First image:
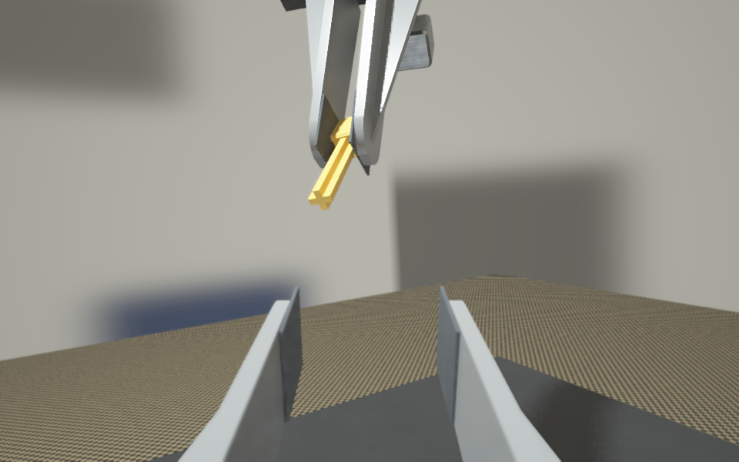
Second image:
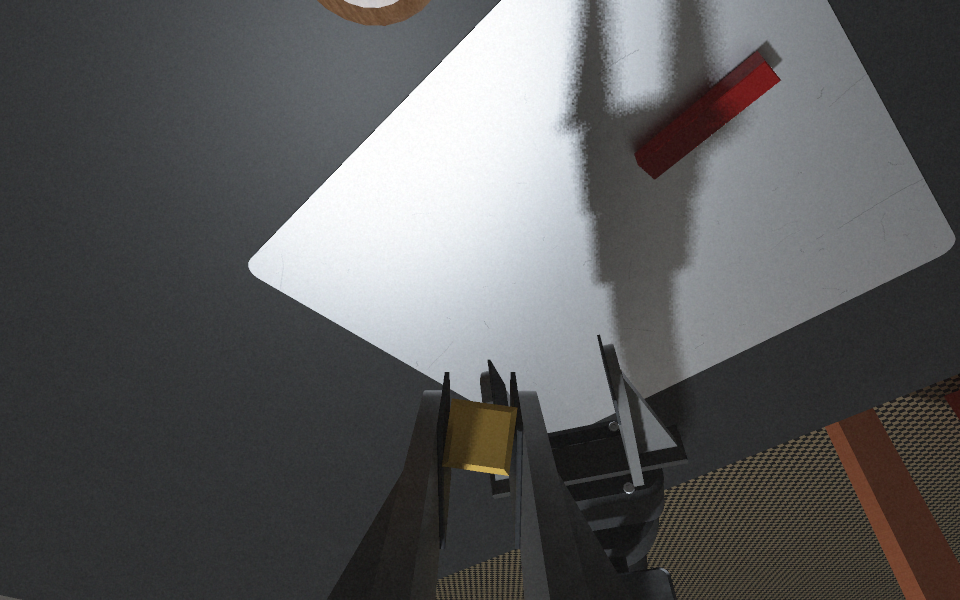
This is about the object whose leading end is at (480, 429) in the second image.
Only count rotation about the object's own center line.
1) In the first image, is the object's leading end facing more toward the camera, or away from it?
toward
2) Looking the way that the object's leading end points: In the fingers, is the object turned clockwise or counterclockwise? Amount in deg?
7.9° clockwise
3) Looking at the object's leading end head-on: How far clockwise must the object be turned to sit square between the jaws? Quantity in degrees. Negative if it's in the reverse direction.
7.9
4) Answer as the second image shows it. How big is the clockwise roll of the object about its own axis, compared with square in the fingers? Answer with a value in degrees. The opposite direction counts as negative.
7.9
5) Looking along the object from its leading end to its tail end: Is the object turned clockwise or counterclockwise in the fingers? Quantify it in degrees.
7.9° counterclockwise
